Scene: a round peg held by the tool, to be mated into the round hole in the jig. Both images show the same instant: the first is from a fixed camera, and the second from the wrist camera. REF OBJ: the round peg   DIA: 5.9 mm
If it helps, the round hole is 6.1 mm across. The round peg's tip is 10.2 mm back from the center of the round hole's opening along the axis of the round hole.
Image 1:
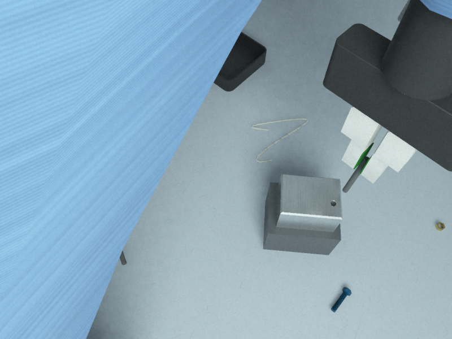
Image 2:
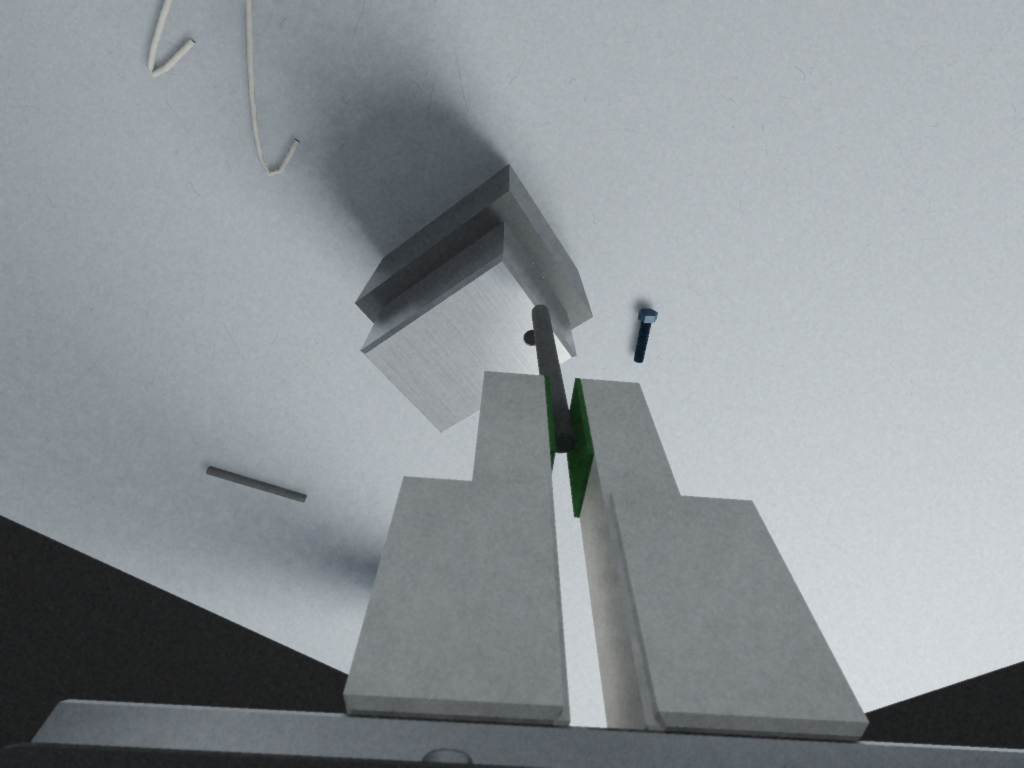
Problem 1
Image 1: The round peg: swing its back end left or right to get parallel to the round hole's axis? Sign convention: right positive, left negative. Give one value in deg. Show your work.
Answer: Tip at (345, 190)
50 mm back along its center line: (360, 167)
If it were straight, that would be at (359, 167)
The difference has a component of 0.8 px right
At about 1.05 px/mm, that's 0.8 / 1.05 = 0.8 mm
Its back end leans asin(0.8 / 50) = 1° that way, so its tip points left
Answer: -1
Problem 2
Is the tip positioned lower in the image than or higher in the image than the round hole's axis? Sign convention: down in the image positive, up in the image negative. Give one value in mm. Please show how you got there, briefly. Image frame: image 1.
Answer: Tip at (345, 190), round hole at (333, 203)
Gap along the axis ≈ 10.2 mm
Pushed straight in, it lands at (342, 194)
Its miss has a component of 9.0 px up in the image
Scale that way ≈ 0.86 px/mm
Offset = 9.0 / 0.86 = 10.5 mm
Answer: -10.5
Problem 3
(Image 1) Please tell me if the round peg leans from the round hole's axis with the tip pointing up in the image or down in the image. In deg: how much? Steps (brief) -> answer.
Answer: Tip at (345, 190)
50 mm back along its center line: (360, 167)
If it were straight, that would be at (359, 167)
The difference has a component of 0.6 px down in the image
At about 0.94 px/mm, that's 0.6 / 0.94 = 0.6 mm
Its back end leans asin(0.6 / 50) = 1° that way, so its tip points up in the image
Answer: 1 degree up
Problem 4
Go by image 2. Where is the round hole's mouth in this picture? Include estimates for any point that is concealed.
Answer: (532, 338)
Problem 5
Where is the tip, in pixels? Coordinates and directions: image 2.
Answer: (540, 311)
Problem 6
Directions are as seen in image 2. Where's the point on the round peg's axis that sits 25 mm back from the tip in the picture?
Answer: (546, 349)
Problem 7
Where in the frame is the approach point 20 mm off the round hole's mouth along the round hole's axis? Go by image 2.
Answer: (534, 366)
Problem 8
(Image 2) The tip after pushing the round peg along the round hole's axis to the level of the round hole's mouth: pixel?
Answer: (538, 299)
